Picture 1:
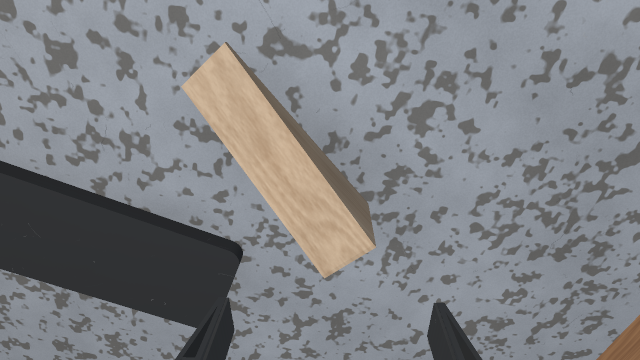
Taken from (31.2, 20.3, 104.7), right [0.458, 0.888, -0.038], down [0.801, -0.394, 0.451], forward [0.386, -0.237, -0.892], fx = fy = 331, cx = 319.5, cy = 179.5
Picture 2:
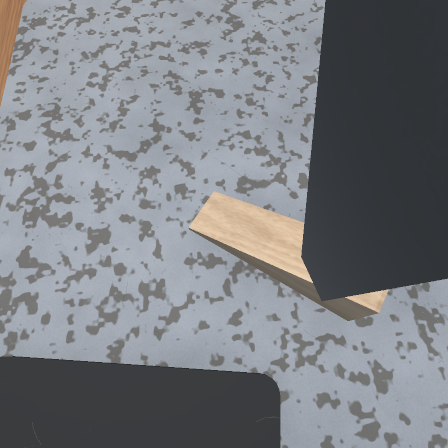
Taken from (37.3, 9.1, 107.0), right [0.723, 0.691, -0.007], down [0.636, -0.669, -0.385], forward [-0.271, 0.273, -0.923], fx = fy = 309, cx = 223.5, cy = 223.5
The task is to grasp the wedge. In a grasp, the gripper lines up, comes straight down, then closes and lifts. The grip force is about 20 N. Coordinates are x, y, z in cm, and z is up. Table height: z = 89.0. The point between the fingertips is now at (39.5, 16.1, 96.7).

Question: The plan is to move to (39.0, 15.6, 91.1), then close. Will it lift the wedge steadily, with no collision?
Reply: Yes.

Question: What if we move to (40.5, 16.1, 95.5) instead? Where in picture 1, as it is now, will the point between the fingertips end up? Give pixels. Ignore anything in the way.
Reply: (341, 308)

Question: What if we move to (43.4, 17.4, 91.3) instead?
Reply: (387, 273)

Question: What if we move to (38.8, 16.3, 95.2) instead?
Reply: (328, 270)

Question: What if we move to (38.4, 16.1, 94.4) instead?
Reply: (317, 250)

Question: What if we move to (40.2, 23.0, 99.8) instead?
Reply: (626, 359)

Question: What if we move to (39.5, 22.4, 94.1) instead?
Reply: (484, 208)

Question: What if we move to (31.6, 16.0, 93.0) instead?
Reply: (230, 87)

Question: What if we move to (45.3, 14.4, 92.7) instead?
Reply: (351, 335)
